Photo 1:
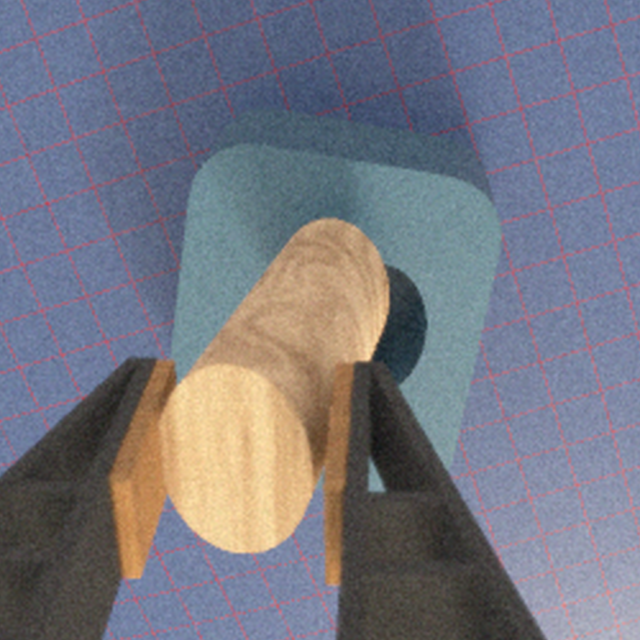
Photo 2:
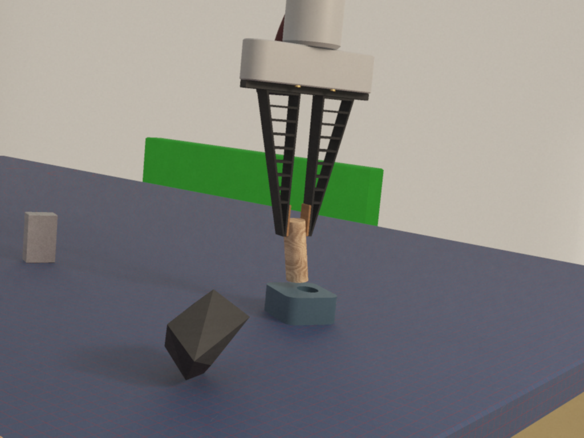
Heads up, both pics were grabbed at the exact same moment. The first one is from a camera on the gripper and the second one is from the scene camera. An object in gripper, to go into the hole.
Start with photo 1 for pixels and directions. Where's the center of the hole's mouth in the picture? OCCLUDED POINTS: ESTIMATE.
[369, 332]
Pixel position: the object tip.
[331, 293]
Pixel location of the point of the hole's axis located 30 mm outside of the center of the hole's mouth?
[365, 430]
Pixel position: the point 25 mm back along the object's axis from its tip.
[290, 364]
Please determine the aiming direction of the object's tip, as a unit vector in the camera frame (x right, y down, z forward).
[0.13, -0.30, 0.95]
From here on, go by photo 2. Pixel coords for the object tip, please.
[297, 279]
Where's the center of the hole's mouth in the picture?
[307, 289]
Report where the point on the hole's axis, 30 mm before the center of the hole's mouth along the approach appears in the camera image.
[311, 253]
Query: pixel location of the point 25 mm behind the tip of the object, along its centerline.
[295, 250]
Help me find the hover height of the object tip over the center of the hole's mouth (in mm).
6.4 mm
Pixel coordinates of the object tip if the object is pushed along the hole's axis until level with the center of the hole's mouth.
[296, 287]
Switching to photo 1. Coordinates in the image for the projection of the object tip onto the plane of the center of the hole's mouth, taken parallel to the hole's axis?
[333, 276]
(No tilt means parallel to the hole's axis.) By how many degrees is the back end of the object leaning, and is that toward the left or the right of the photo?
9°, toward the left.
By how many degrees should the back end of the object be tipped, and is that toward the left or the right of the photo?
9°, toward the right.
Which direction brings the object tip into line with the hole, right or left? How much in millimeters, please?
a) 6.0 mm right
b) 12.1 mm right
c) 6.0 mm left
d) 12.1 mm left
a
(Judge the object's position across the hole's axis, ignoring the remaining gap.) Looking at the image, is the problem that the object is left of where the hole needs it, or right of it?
It's left of it.
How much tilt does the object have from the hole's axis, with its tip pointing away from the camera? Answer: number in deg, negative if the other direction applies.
1
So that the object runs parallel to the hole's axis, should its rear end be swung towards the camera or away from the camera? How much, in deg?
Away, 1°
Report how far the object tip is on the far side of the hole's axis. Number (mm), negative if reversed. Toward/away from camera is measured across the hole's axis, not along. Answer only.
-8.5
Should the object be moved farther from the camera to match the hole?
Yes
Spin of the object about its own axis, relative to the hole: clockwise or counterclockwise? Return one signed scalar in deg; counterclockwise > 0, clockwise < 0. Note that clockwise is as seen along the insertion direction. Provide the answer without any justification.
9
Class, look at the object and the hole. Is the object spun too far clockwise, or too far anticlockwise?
anticlockwise
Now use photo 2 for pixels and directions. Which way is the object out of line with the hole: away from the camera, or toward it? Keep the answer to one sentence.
It is out of line away from the camera.
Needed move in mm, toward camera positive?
4.2 mm
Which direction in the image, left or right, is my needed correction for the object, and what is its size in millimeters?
Right, 9.5 mm
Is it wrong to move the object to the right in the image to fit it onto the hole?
No
